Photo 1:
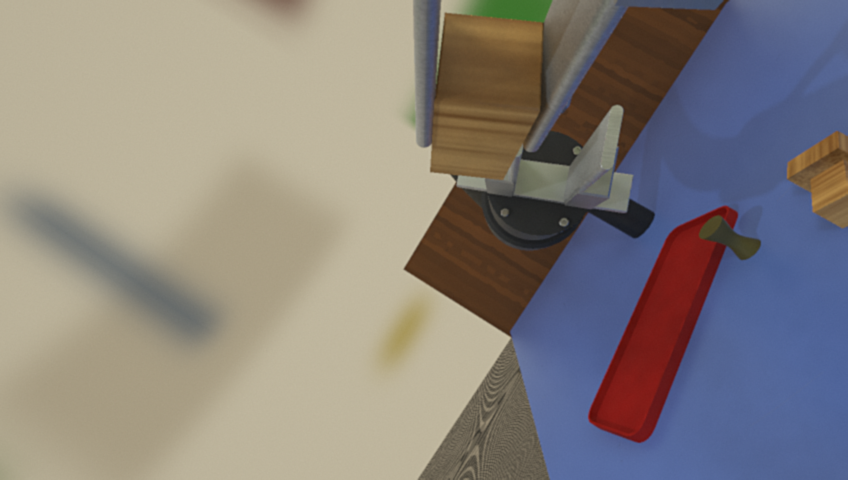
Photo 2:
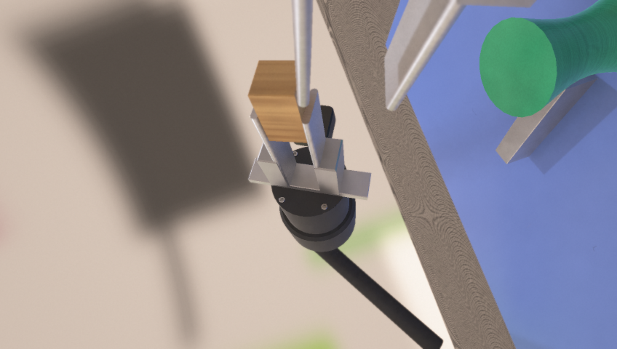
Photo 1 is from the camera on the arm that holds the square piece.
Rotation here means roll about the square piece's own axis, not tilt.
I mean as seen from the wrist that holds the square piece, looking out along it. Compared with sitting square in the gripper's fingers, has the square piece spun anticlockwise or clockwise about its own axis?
Clockwise
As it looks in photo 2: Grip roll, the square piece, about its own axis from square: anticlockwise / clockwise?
Anticlockwise
